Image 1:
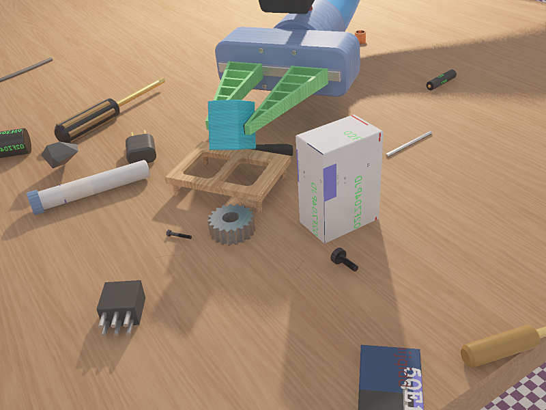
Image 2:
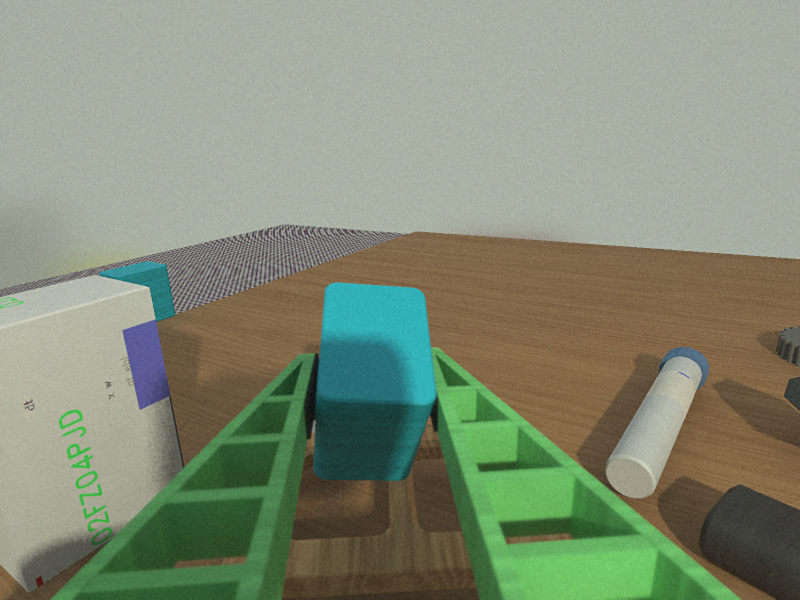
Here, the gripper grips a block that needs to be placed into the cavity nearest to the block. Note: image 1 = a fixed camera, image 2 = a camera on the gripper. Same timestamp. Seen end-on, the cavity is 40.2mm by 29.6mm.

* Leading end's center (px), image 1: [233, 149]
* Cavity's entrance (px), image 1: [245, 170]
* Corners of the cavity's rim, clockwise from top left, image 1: [239, 155], [270, 161], [250, 185], [219, 179]
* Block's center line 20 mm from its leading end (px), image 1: [232, 125]
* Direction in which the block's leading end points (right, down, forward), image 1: [0.02, 0.99, 0.12]
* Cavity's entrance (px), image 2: [341, 485]
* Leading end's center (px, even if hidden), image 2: [362, 420]
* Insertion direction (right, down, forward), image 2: [0.04, 0.95, 0.30]
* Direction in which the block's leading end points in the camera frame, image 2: [-0.14, 0.70, 0.70]
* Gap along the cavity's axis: 21 mm
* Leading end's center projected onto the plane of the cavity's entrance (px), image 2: [366, 478]
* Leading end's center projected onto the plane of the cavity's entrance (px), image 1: [235, 170]
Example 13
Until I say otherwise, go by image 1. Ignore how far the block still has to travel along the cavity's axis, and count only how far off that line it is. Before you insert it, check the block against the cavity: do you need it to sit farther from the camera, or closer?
Closer
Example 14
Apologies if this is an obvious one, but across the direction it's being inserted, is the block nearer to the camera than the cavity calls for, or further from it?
further
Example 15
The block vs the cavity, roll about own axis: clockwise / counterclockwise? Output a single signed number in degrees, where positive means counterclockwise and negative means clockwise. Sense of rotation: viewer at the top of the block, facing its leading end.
2.1
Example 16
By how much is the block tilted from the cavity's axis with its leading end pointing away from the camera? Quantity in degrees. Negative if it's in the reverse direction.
-28.7
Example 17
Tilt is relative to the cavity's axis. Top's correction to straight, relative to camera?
28.7° toward the camera.
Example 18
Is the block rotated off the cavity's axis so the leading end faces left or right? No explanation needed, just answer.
Left
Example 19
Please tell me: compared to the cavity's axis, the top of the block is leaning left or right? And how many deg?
5.2° right
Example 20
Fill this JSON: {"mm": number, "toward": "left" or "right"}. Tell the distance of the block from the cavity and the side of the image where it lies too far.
{"mm": 8, "toward": "left"}
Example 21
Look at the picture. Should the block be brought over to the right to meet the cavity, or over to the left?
right
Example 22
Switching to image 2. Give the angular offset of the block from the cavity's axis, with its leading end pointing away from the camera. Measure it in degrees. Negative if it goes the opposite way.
28.5
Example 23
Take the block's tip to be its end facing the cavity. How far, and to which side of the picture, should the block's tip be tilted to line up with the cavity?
6.4° to the right
